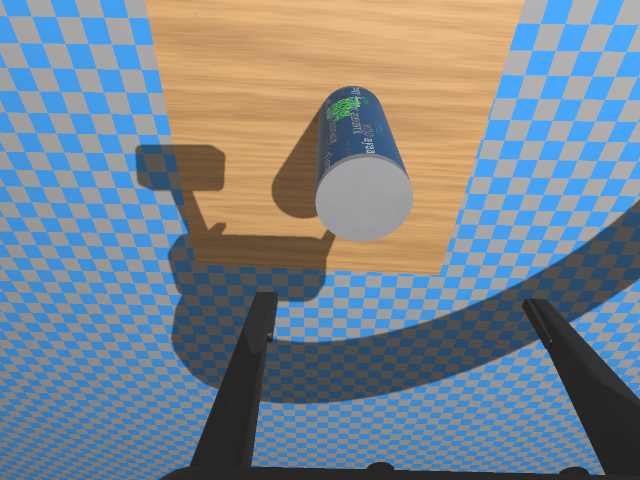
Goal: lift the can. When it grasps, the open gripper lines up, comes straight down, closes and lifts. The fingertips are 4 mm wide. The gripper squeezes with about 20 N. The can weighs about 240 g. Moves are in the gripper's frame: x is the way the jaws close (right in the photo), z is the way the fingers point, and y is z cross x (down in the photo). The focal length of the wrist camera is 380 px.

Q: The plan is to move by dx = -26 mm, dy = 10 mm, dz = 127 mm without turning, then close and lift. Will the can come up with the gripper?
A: No

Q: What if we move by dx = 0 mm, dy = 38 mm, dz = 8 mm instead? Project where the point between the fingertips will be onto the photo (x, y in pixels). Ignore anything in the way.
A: (383, 348)

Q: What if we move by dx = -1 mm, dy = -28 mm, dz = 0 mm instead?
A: (410, 233)

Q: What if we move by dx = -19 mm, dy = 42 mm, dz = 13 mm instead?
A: (337, 344)

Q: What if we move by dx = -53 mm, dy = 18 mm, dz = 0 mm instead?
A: (253, 328)

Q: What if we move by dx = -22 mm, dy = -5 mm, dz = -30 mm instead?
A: (340, 361)

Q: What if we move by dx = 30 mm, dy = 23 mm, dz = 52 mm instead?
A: (438, 257)

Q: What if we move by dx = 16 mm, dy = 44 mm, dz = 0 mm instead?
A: (423, 375)

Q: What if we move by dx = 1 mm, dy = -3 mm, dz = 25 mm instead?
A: (394, 246)
